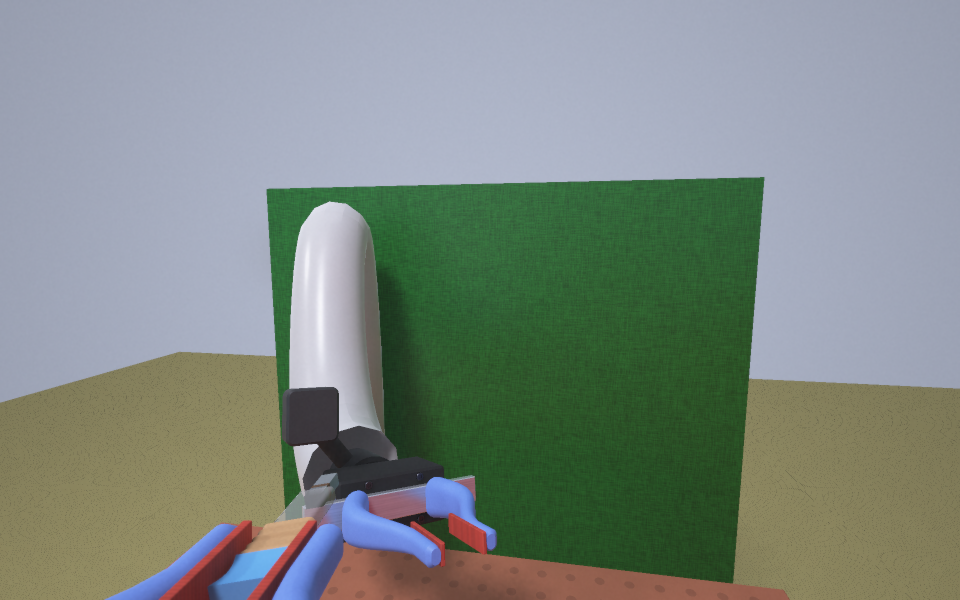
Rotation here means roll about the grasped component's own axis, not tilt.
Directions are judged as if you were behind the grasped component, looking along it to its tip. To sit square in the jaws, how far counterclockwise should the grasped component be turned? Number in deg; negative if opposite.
-10

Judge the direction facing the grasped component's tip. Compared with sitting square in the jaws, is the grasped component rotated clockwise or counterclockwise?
Clockwise
